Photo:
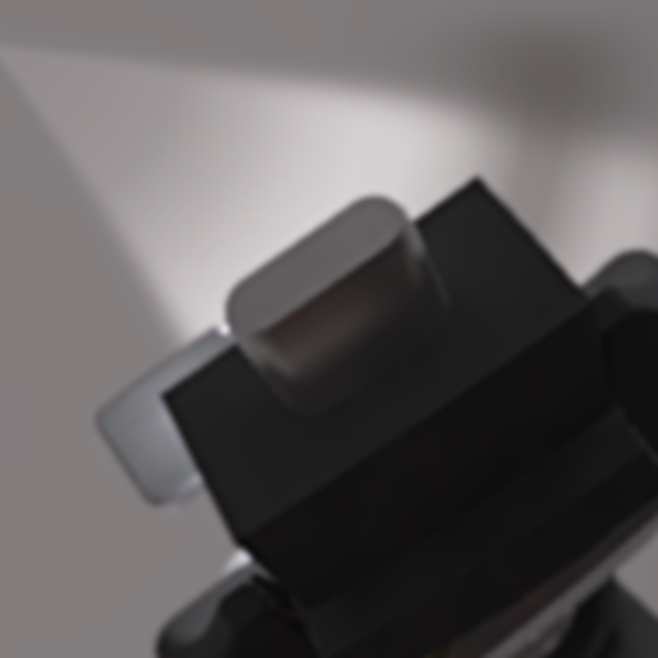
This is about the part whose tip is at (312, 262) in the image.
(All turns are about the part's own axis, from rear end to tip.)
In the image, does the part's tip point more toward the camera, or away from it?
toward
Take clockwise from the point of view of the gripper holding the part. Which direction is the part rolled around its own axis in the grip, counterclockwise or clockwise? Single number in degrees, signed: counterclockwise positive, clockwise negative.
5
